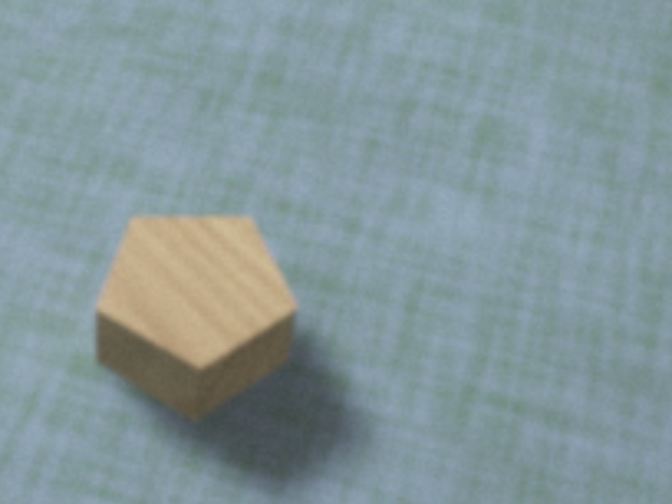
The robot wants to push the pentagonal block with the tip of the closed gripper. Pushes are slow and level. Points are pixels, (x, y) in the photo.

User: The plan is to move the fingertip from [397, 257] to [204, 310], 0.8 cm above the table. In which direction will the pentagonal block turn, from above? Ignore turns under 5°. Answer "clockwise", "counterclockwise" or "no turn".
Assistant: no turn
